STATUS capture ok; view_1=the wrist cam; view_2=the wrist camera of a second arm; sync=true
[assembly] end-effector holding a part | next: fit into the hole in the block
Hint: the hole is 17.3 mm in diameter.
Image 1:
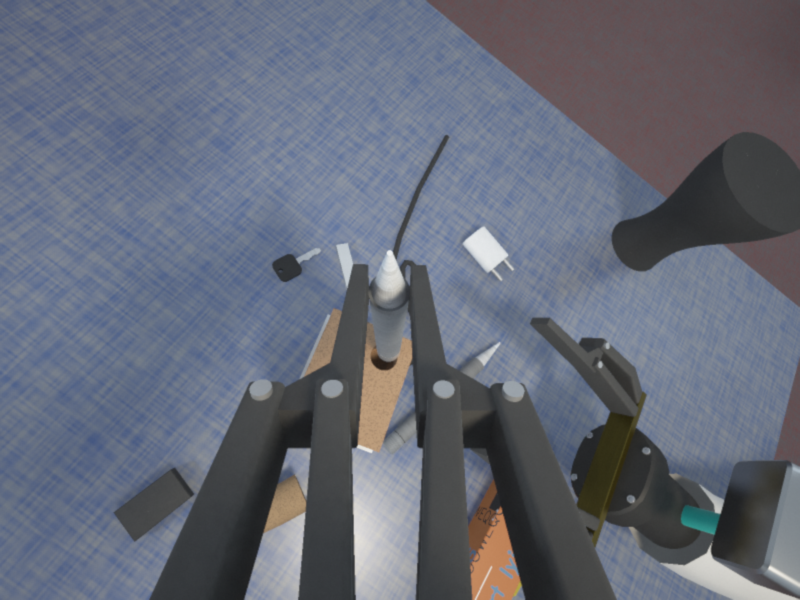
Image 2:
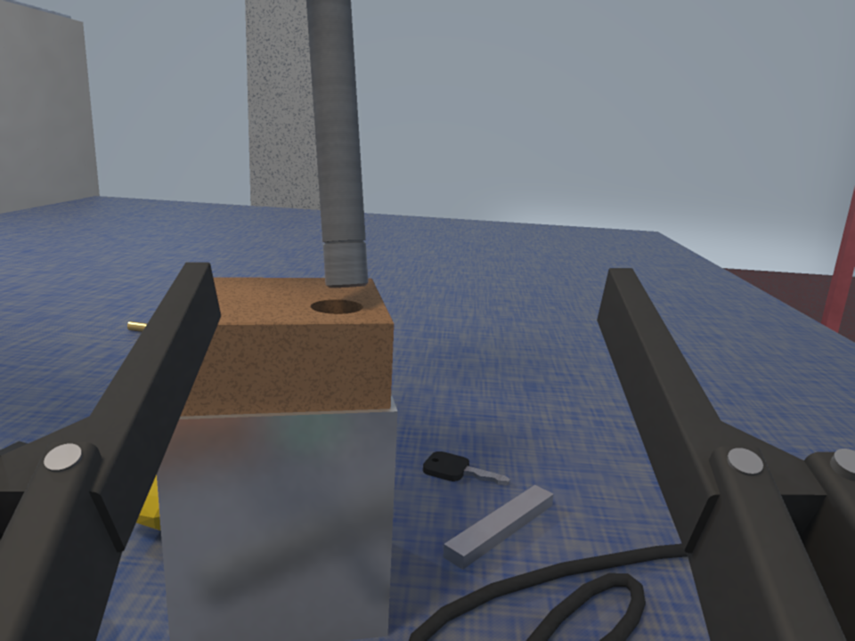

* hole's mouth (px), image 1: (384, 356)
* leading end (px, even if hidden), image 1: (388, 350)
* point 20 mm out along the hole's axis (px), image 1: (391, 352)
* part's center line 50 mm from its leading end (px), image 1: (388, 333)
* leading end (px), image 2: (347, 286)
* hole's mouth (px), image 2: (336, 306)
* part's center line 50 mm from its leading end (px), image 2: (337, 130)
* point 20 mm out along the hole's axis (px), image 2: (337, 246)
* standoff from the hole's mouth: 6.7 mm
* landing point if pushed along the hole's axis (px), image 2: (346, 306)
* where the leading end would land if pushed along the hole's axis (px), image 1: (386, 351)
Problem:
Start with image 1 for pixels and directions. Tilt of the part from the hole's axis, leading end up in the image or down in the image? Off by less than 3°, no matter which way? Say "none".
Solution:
none
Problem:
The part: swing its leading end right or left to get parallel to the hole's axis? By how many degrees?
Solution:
left, 13°
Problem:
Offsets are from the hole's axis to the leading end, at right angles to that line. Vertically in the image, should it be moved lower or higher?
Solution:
Lower
